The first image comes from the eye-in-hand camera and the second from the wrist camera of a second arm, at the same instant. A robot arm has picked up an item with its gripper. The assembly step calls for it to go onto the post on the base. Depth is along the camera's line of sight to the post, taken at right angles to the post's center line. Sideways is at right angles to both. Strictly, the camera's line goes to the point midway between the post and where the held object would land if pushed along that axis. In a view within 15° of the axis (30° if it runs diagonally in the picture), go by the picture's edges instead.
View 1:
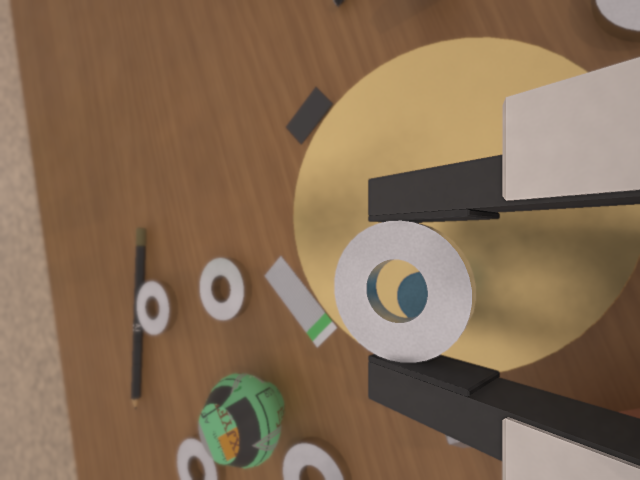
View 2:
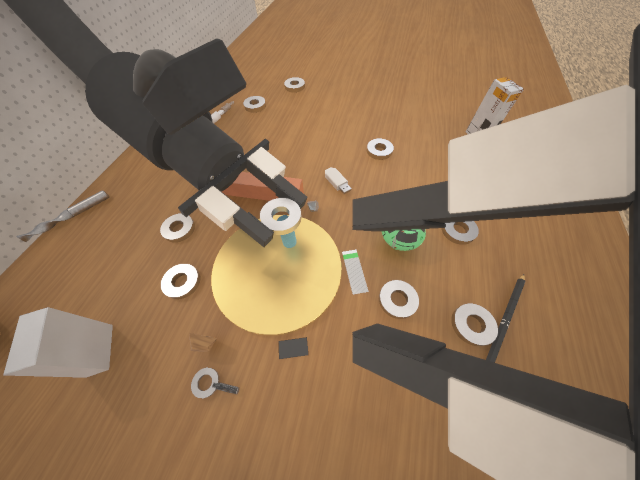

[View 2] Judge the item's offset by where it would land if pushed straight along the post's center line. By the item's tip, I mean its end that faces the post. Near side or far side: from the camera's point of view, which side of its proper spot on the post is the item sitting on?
Near side
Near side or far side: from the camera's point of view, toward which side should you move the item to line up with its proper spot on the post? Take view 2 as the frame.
Far side
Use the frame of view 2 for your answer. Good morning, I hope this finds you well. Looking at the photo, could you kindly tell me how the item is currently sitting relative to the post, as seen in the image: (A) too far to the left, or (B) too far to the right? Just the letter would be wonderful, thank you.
A
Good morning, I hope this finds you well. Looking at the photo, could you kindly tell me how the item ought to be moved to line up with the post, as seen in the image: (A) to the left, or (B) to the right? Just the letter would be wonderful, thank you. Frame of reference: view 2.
B
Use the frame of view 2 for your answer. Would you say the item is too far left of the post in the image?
Yes
